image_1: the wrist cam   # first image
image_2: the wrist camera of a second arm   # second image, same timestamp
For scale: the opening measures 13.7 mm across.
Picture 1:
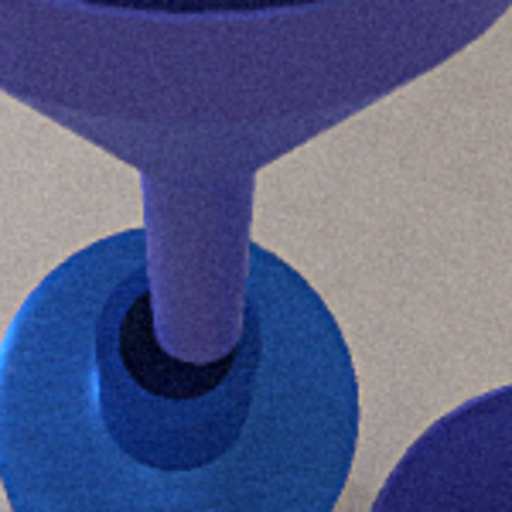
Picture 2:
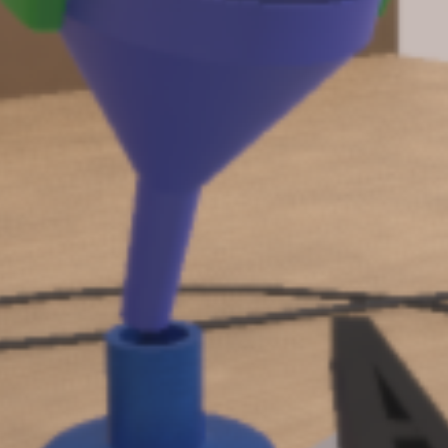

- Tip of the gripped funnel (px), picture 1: [197, 325]
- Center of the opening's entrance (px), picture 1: [178, 339]
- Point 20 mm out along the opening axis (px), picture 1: [182, 280]
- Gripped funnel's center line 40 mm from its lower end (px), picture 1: [197, 75]
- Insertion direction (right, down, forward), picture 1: [-0.03, 0.54, 0.84]
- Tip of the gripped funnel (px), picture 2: [145, 316]
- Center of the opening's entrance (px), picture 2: [153, 334]
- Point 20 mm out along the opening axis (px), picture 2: [151, 234]
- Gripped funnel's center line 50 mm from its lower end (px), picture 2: [188, 79]
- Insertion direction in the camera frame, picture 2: [0.01, 0.98, 0.19]
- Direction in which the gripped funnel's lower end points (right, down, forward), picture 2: [-0.18, 0.89, 0.41]
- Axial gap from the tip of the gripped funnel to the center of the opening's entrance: 4 mm
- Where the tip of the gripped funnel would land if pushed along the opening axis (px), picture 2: [145, 336]
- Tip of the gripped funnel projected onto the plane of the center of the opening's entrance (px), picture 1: [196, 336]
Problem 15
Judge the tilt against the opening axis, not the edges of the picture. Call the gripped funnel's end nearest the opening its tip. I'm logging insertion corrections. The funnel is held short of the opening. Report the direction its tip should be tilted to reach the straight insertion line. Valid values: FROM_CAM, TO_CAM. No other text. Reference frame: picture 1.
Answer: FROM_CAM
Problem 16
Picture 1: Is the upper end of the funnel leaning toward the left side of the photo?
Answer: Yes
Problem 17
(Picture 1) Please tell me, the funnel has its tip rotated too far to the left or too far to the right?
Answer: Too far to the right.
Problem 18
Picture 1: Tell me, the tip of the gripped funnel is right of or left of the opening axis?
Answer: Right
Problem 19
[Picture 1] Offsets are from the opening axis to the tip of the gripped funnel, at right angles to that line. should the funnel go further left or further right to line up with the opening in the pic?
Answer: further left
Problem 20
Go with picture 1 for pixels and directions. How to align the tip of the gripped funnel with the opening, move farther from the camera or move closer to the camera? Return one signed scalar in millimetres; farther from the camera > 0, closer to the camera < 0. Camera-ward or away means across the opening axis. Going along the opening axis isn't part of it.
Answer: -1
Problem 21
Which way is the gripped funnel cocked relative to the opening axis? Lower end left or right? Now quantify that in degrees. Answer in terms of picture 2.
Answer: Left, 10°
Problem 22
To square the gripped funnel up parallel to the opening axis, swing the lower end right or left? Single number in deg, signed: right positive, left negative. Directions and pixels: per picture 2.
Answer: 10
